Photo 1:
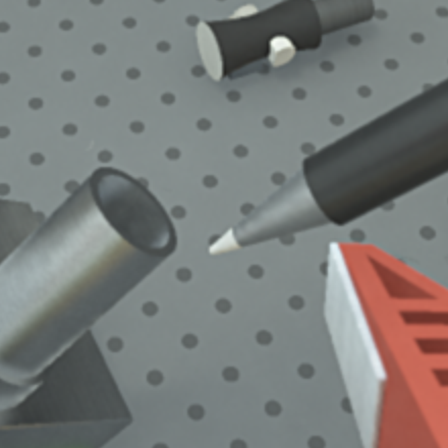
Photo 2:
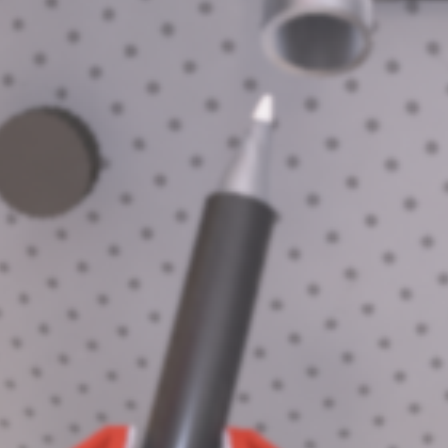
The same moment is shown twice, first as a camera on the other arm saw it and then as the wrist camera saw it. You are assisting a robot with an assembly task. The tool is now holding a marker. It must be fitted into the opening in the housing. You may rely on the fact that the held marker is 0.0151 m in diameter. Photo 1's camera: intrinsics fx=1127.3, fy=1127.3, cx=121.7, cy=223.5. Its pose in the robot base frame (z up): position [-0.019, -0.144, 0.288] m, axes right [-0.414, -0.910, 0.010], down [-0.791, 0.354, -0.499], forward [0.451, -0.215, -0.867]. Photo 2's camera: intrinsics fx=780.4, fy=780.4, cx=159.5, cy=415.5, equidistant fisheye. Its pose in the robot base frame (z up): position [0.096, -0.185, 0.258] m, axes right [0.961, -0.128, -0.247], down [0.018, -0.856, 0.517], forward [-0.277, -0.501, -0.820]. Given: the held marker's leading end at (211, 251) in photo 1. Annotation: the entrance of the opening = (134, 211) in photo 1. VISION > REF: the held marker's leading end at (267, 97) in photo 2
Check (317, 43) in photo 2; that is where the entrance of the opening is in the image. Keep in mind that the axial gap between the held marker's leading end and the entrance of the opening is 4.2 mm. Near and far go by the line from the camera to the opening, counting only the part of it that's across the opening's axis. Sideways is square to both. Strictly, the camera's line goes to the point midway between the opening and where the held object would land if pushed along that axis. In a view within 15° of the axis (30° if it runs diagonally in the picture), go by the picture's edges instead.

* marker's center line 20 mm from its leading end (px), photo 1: (292, 208)
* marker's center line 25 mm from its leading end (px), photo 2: (243, 197)
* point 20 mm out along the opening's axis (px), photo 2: (319, 118)
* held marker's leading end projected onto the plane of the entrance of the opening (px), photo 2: (268, 82)
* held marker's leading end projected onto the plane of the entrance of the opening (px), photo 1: (197, 263)

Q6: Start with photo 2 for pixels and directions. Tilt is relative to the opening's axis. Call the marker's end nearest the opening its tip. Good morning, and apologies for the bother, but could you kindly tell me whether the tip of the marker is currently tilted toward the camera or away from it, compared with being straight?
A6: Toward

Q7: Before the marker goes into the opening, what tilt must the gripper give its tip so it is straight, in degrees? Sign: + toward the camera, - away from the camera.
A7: -6°

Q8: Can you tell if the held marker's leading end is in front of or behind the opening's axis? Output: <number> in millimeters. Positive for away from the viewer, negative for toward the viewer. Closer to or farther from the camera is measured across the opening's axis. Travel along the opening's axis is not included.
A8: 14

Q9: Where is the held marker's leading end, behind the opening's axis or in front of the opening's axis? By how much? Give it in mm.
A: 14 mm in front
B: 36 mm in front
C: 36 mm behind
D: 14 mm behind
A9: D
